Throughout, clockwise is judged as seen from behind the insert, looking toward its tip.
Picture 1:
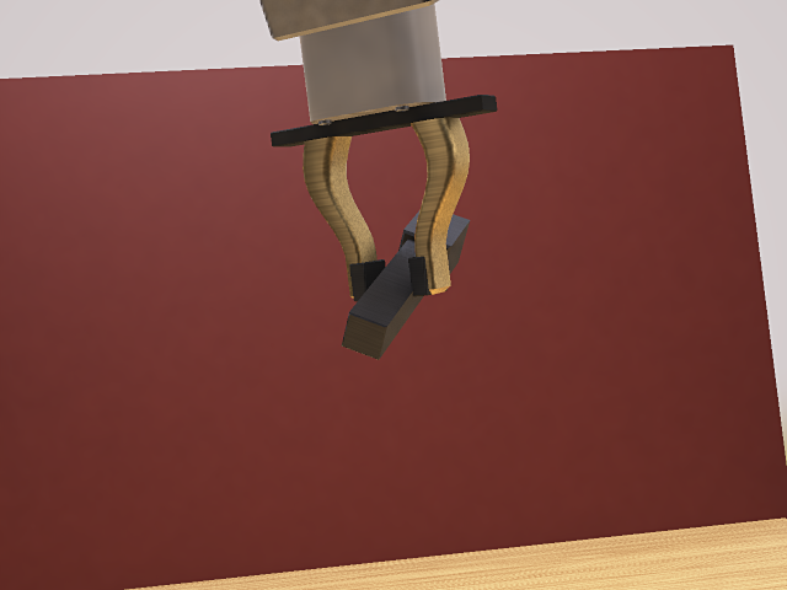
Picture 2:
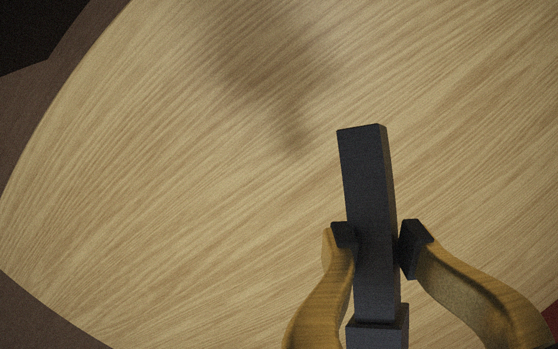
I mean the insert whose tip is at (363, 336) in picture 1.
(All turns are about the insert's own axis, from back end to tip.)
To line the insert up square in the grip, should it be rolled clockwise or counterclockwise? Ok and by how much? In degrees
30° clockwise
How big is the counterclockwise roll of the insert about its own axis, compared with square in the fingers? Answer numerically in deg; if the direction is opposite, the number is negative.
30
